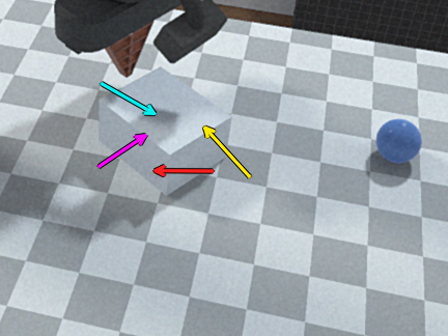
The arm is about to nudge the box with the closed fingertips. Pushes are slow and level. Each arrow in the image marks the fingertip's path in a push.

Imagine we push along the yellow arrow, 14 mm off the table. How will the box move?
It slides, and turns counterclockwise by about 20° (seen from above).
